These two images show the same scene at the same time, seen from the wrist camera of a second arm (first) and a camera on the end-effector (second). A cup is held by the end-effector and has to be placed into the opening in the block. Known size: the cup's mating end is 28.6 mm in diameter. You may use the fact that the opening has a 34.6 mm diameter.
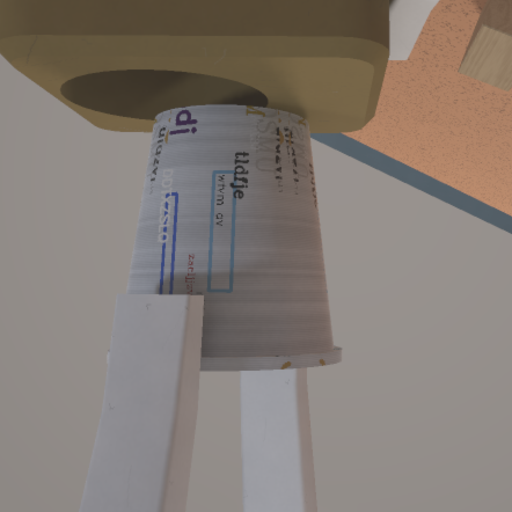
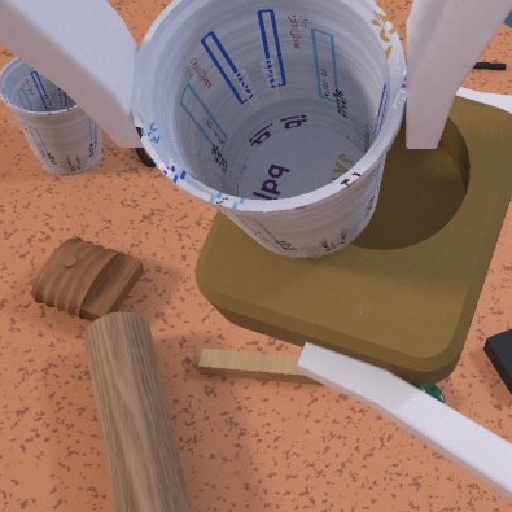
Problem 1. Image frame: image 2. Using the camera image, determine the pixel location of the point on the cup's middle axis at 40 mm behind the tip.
[272, 92]

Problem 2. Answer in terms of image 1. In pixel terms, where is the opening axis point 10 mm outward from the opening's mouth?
[165, 156]

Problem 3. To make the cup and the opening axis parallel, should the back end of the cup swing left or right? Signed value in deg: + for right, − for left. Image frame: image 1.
0

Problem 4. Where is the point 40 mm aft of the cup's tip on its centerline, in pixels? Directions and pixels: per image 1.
[227, 340]

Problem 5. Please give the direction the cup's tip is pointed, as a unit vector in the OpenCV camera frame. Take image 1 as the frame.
[0.00, -0.99, 0.15]

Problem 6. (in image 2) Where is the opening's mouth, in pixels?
[384, 168]

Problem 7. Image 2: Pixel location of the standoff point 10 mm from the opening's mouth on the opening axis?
[382, 147]

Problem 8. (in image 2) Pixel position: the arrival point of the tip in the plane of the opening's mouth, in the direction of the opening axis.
[307, 191]

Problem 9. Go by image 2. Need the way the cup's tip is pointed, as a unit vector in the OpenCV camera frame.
[0.01, 0.27, 0.96]

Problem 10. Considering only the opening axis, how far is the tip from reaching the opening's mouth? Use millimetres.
1.3 mm

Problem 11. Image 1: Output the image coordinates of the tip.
[232, 123]

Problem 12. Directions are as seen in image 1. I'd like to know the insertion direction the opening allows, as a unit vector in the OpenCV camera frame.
[0.00, -0.99, 0.15]

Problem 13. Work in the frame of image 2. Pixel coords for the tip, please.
[306, 189]

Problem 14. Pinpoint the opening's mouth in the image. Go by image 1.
[167, 99]

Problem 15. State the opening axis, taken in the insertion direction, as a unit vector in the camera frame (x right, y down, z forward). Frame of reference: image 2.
[0.01, 0.27, 0.96]

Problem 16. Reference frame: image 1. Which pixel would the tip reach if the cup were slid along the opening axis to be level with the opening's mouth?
[232, 116]

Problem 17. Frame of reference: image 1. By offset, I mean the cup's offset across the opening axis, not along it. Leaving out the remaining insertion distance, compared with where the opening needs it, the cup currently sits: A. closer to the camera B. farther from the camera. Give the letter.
B

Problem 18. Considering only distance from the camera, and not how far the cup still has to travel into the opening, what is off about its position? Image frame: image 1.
It is too far from the camera
